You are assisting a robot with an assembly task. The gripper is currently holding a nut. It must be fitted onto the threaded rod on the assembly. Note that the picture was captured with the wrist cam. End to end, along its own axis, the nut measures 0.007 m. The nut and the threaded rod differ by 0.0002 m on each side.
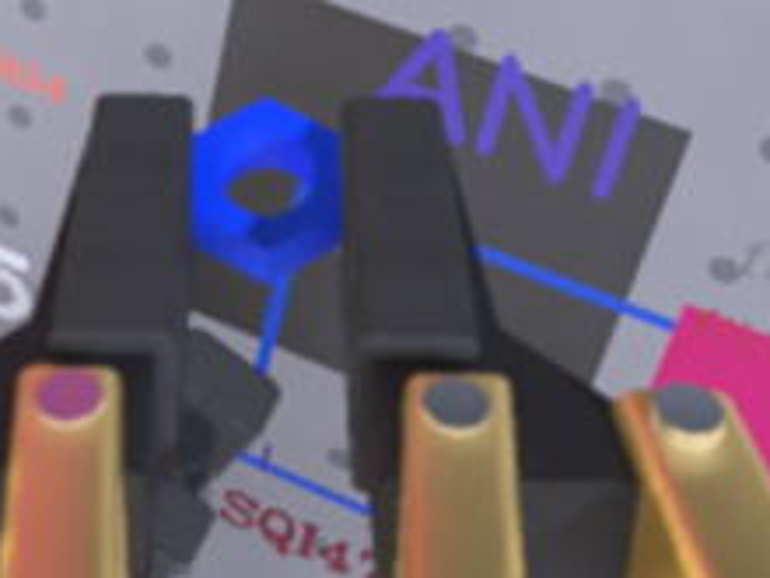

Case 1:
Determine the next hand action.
Swing the nut's tail end 9° to the right, pivoting on its leading end. Shift the nut 2 mm further from the camera. Then slide it straight on.

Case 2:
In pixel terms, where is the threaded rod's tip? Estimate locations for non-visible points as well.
[185, 437]

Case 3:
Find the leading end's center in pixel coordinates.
[266, 208]

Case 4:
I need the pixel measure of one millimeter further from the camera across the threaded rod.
8.0

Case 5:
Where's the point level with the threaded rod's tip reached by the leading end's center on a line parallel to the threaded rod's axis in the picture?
[183, 457]

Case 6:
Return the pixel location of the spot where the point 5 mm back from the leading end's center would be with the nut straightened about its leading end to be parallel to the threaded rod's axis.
[275, 182]
